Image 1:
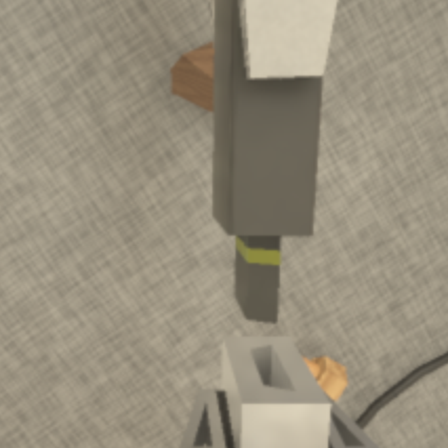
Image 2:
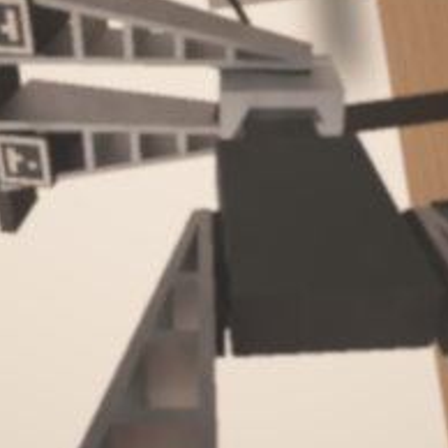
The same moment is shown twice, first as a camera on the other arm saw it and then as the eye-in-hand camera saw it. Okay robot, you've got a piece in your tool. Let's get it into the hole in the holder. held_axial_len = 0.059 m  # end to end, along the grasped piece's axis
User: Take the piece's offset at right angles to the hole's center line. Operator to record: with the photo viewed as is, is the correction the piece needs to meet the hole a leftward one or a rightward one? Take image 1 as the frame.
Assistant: Rightward

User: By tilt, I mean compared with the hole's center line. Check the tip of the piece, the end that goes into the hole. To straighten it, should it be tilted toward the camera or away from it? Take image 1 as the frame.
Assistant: Away from it

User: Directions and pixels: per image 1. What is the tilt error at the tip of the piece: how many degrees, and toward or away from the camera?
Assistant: 3° toward the camera

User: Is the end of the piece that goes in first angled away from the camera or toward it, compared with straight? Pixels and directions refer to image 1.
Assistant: toward

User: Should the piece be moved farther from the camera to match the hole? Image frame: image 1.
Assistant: Yes
